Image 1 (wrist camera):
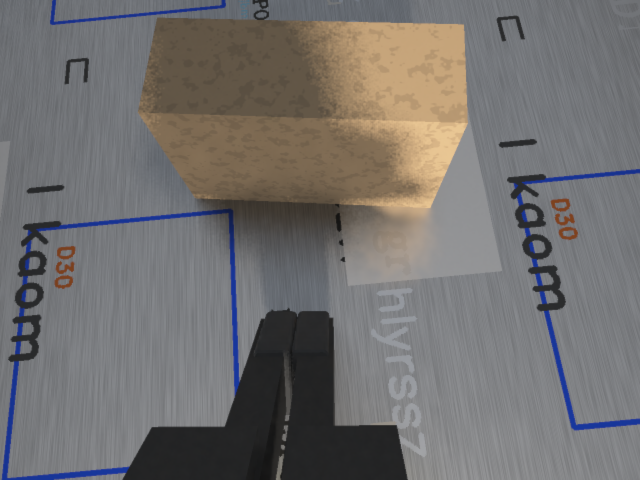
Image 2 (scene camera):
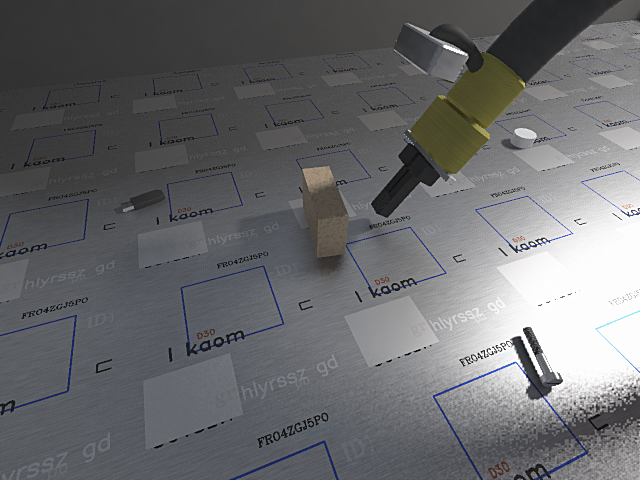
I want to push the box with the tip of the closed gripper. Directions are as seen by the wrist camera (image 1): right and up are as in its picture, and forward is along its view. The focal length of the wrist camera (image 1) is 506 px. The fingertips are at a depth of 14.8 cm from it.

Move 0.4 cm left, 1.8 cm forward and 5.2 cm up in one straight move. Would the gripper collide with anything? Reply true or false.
true

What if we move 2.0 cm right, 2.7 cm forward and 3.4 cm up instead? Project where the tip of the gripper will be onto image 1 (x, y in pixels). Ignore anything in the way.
[361, 224]

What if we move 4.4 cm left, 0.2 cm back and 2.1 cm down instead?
[144, 413]
